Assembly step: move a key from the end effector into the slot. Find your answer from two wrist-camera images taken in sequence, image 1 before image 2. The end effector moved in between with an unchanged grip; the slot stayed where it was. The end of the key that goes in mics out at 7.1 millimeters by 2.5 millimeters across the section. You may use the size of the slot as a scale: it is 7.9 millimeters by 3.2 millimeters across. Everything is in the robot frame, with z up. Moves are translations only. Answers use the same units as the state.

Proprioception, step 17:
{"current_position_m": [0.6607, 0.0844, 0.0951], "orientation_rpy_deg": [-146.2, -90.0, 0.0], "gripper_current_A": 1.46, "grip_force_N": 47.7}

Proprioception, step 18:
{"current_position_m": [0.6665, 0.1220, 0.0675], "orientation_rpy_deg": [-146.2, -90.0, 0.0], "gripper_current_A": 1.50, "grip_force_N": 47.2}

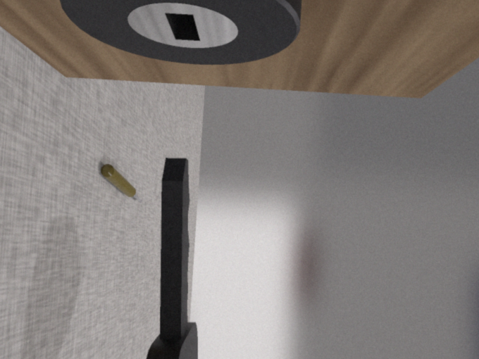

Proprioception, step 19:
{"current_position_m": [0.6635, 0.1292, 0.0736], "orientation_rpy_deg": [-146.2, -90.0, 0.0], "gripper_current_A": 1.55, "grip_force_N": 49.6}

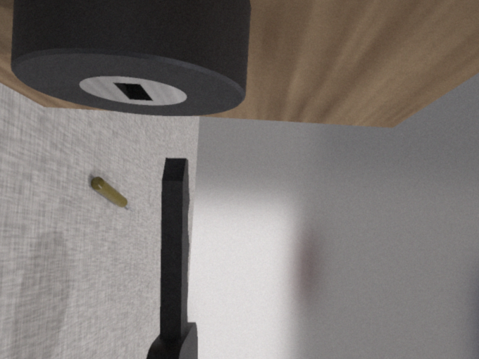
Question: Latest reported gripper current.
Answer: 1.55 A
